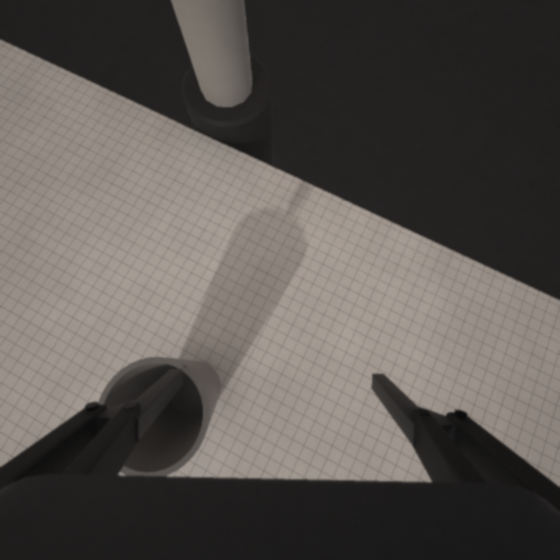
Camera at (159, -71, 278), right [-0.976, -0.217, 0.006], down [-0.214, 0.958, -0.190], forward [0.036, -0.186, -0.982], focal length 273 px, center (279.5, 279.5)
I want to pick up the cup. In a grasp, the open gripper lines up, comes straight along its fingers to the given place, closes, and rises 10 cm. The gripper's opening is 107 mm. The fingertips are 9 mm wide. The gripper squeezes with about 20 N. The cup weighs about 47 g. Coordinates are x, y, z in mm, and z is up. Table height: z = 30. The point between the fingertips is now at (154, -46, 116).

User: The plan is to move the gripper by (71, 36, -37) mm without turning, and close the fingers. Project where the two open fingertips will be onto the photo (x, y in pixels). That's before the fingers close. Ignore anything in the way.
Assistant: (85, 399) and (242, 403)

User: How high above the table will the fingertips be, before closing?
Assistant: 49 mm

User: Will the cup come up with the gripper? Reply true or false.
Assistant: true

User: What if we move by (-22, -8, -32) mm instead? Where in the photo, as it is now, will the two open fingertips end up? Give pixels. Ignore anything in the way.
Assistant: (232, 364) and (389, 368)

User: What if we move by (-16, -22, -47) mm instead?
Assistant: (233, 341) and (376, 344)
